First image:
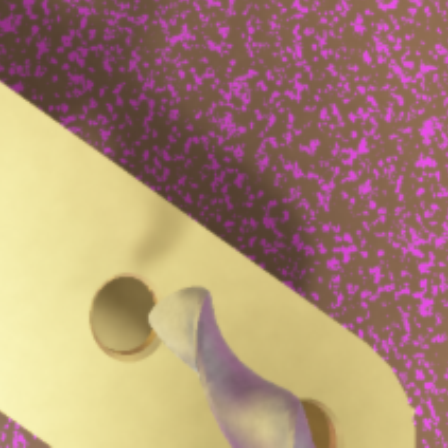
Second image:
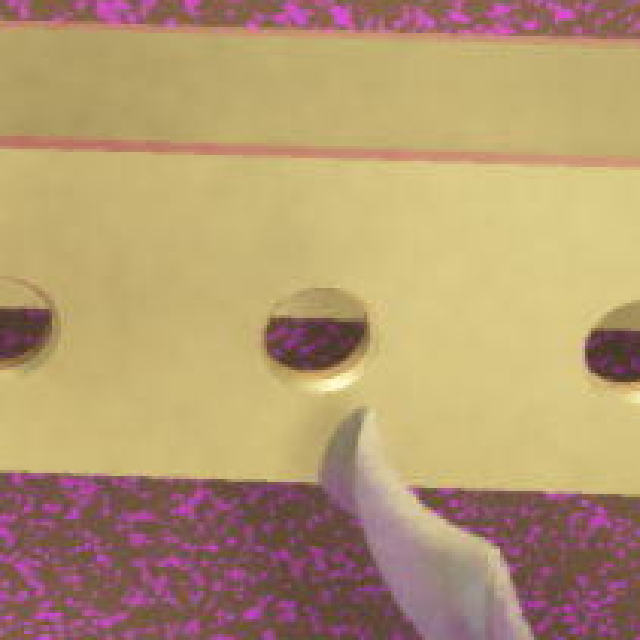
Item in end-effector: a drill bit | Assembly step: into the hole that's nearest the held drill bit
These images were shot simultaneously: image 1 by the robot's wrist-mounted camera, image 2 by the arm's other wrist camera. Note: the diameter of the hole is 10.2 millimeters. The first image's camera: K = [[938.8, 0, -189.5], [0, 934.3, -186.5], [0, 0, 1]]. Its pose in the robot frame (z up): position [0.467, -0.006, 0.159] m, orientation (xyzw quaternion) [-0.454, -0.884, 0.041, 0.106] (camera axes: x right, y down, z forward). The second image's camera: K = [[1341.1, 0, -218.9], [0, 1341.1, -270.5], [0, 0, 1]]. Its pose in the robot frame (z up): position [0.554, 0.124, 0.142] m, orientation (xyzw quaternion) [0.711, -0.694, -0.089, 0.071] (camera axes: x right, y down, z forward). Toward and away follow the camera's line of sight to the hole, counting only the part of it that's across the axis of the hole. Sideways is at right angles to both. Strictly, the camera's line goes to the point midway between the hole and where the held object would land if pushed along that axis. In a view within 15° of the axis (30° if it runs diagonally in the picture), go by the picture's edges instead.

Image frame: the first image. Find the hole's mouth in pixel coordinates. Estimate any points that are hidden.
(128, 317)
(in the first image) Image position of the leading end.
(178, 306)
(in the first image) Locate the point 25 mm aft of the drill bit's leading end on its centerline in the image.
(273, 433)
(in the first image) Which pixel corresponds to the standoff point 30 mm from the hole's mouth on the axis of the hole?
(263, 416)
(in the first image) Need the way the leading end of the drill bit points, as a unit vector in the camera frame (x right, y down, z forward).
[0.00, 0.00, 1.00]
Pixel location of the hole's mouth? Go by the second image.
(320, 340)
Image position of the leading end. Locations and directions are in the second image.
(348, 450)
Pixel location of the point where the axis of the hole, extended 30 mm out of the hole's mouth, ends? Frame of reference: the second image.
(465, 609)
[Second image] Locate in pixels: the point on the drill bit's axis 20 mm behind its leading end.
(459, 591)
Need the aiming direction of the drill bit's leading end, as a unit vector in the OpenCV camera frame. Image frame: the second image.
[0.00, 0.00, 1.00]
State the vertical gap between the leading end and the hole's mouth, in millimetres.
9 mm
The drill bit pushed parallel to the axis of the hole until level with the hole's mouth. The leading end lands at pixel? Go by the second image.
(314, 384)
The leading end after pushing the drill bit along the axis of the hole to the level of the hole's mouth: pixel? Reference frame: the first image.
(146, 285)
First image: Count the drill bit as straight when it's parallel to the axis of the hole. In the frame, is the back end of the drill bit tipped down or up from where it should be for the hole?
down
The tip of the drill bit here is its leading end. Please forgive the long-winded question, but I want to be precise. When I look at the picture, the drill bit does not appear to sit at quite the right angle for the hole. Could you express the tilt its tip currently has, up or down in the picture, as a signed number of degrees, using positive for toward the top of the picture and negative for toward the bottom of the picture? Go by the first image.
+13°
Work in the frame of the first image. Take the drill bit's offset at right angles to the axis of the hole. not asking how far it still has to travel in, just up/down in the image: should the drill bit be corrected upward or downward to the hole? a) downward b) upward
a
